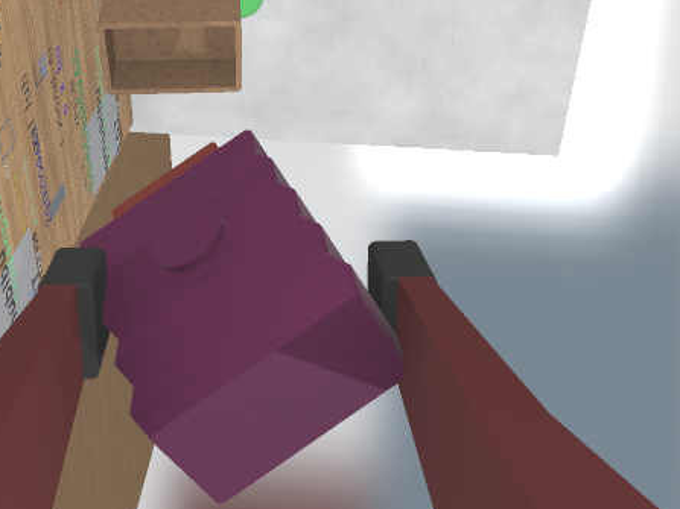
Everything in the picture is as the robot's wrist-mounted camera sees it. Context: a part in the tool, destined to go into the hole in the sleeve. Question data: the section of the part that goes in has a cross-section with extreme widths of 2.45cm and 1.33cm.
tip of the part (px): (178, 196)
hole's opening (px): (171, 58)
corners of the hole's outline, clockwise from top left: (103, 29), (234, 26), (236, 87), (112, 89)
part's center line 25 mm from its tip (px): (215, 267)
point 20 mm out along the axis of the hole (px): (168, 118)
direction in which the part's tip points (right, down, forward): [-0.33, -0.47, 0.82]
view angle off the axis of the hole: 35 deg
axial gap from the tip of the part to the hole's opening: 24.1 mm
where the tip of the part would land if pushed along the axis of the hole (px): (181, 121)

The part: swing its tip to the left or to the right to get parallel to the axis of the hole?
right

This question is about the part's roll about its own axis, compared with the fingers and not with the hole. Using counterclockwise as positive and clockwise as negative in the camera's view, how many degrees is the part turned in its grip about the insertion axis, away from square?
+29°

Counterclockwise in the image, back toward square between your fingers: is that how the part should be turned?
No

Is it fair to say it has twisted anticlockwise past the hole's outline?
Yes

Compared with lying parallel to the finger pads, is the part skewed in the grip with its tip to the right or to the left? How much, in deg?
18 deg left

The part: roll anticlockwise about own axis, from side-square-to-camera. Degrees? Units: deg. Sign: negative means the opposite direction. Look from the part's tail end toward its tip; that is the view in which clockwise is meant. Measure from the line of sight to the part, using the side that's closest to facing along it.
+9

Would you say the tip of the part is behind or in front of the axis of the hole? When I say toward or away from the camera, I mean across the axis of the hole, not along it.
behind

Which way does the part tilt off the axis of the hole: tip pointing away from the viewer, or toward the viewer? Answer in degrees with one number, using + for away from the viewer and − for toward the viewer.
+13
